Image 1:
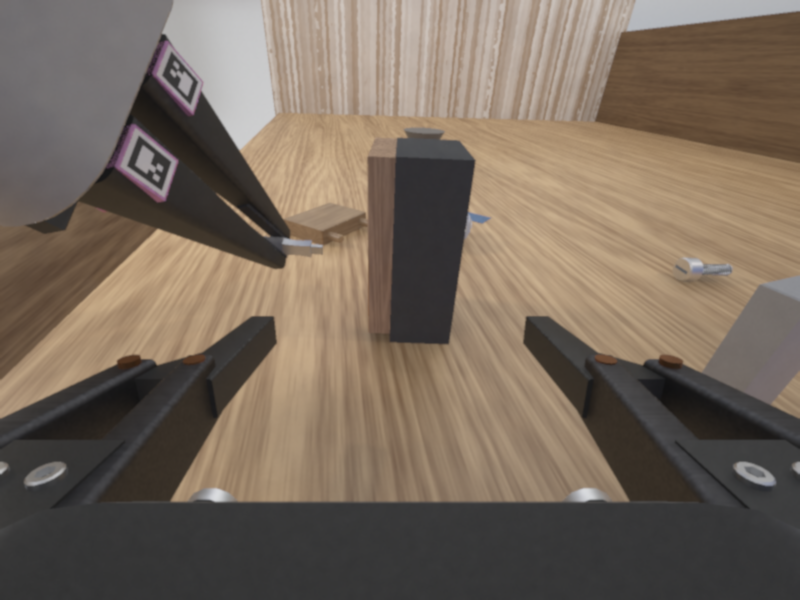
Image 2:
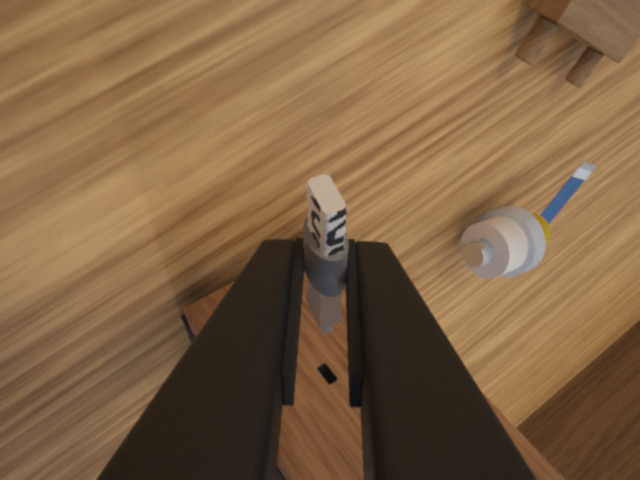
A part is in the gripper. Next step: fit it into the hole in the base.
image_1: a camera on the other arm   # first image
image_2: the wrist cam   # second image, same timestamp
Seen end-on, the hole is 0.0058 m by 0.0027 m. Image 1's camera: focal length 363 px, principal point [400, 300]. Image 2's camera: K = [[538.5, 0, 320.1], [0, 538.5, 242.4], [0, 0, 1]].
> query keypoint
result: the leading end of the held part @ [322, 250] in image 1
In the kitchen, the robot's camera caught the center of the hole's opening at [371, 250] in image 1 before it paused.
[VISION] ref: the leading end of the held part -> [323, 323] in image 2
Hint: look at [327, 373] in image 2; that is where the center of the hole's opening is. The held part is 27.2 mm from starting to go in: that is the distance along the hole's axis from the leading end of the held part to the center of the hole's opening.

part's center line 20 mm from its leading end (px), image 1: [286, 247]
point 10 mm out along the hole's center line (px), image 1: [353, 250]
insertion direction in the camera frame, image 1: [1.00, 0.04, 0.02]
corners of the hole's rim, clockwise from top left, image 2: [317, 368], [324, 363], [337, 379], [329, 384]
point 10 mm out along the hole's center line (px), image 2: [327, 356]
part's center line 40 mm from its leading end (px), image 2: [326, 213]
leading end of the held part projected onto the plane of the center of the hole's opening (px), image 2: [323, 375]
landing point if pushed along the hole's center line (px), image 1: [370, 251]

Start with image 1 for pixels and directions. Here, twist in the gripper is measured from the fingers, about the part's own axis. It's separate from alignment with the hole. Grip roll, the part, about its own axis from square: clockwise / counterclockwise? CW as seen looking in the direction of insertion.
counterclockwise

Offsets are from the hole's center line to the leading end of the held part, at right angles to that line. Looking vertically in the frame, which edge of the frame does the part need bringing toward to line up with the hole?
The top edge

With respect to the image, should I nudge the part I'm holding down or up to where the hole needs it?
up

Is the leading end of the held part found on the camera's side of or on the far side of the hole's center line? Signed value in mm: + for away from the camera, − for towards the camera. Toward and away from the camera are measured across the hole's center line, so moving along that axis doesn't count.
-1

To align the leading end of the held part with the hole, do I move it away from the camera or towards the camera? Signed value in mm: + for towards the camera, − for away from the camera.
-1

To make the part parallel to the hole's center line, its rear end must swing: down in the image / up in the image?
down

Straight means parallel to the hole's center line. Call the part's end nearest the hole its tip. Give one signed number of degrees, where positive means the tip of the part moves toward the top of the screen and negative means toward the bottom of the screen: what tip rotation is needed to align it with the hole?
2

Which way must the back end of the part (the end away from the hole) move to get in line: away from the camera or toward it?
Away from the camera

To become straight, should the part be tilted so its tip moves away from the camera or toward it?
It should be tilted so its tip moves toward the camera.

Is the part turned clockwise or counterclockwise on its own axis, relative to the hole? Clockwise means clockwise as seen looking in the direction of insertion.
clockwise

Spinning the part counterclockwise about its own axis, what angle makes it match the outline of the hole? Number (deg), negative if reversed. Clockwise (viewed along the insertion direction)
+13

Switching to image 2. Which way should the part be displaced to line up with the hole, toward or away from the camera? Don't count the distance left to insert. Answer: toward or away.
away

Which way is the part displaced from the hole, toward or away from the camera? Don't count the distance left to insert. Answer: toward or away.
toward
